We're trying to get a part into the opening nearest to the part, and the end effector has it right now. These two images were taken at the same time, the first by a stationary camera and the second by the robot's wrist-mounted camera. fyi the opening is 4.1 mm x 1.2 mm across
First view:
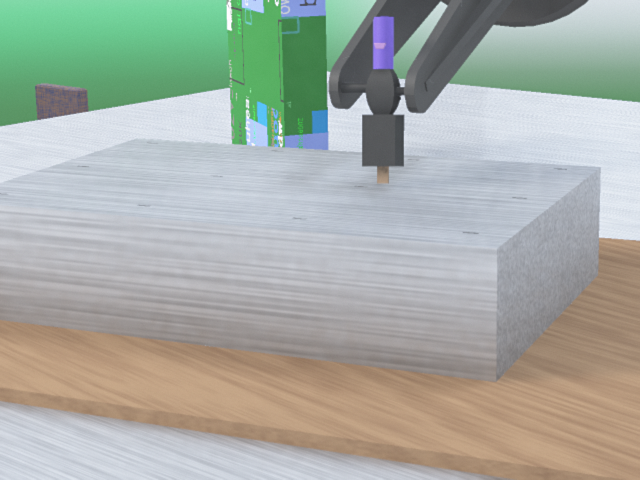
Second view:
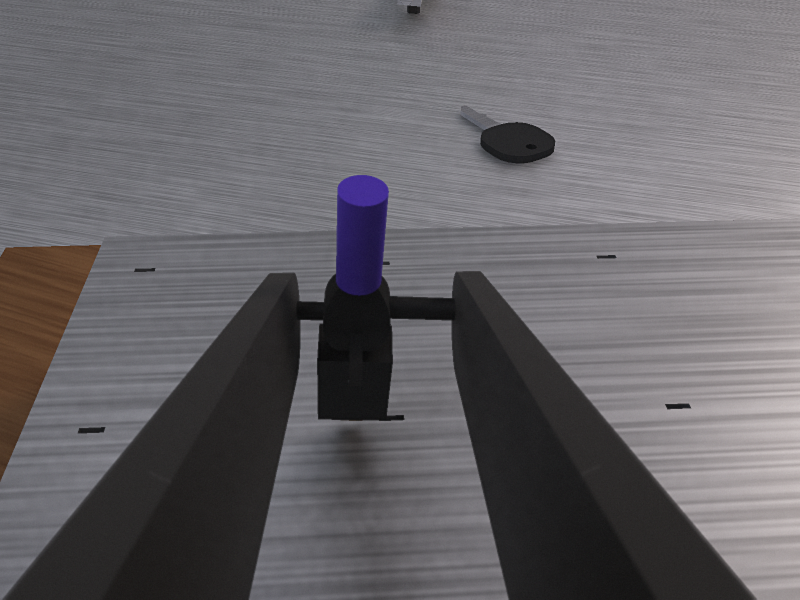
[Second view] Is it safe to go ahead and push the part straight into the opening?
No. Swing the part's upper end 3 deg to the left and 10 deg further from the camera, pivoting on its tip. Shift the part 6.5 mm to the right and 1.1 mm further from the camera. Then guide it straight in.
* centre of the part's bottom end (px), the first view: [382, 183]
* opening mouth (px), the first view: [361, 186]
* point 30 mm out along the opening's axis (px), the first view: [359, 84]
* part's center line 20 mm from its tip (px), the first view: [383, 114]
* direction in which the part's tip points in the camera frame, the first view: [0.00, 1.00, 0.07]
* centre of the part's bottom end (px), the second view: [351, 419]
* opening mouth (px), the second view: [391, 418]
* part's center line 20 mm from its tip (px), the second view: [355, 342]
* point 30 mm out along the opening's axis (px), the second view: [392, 270]
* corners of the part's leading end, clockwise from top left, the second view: [340, 417], [362, 417], [362, 421], [340, 420]
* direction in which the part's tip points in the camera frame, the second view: [-0.08, 0.66, 0.75]
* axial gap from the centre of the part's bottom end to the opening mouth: 1.2 mm
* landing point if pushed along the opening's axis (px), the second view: [351, 424]
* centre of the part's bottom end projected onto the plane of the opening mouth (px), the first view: [383, 187]
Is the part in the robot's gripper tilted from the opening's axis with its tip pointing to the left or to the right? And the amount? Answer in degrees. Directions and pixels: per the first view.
1 deg left
